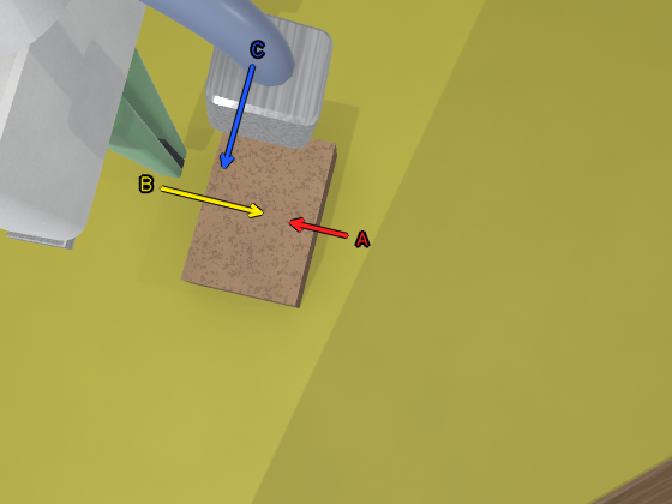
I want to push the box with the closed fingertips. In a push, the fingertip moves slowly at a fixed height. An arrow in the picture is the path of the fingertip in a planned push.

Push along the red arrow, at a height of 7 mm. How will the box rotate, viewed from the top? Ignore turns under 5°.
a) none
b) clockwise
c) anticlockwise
a
